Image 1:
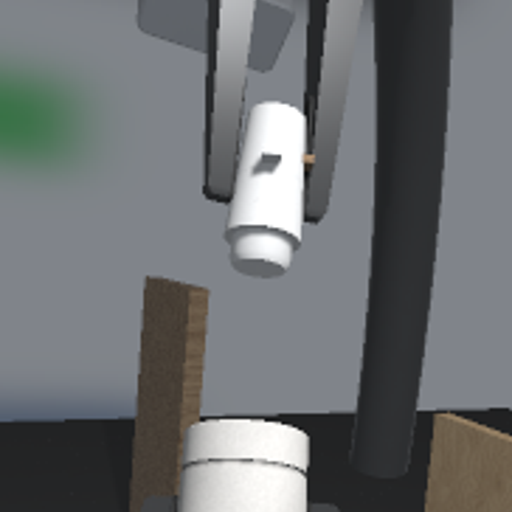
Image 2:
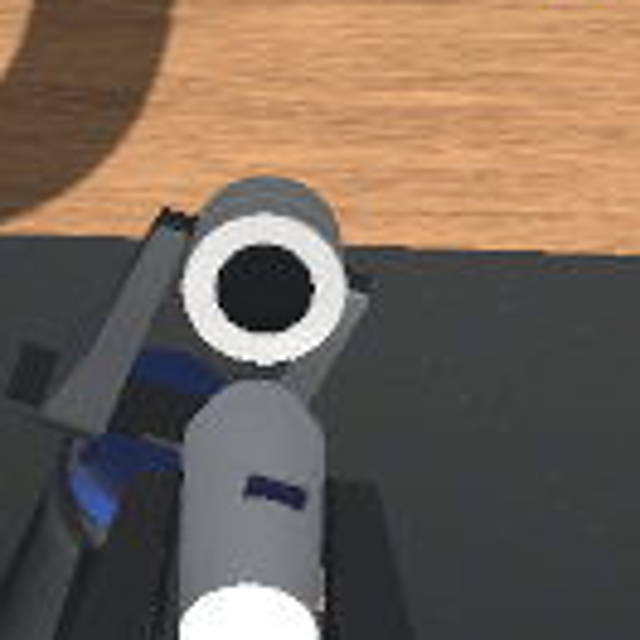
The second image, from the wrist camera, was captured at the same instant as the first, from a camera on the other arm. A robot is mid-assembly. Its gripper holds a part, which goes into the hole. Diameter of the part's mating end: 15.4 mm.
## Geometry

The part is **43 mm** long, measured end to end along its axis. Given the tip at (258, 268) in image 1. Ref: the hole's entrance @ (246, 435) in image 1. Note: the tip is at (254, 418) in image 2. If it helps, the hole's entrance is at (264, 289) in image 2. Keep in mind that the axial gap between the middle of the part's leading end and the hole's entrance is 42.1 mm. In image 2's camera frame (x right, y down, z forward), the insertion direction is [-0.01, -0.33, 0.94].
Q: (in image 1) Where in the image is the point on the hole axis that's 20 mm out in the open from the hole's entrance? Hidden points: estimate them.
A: (251, 354)

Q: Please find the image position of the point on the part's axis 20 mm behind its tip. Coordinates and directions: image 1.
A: (267, 196)

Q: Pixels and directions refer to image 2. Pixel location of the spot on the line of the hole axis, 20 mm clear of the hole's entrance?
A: (261, 336)

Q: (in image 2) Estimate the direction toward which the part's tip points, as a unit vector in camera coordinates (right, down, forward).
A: [-0.02, -0.45, 0.89]

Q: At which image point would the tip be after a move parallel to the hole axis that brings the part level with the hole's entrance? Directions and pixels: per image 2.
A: (261, 304)

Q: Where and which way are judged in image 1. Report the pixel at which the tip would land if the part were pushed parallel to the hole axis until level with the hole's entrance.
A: (249, 432)

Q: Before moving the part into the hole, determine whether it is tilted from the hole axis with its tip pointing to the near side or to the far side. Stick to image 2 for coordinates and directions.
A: near side

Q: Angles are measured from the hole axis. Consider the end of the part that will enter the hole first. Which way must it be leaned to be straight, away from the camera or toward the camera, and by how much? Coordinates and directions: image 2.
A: Away from the camera, 7°

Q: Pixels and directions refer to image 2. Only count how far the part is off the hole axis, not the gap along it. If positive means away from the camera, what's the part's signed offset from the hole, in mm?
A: +2.9 mm

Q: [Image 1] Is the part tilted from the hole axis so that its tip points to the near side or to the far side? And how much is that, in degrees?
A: 7° to the far side

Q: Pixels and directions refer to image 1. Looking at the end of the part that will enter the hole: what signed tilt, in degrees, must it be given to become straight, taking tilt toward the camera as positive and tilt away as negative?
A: 7°
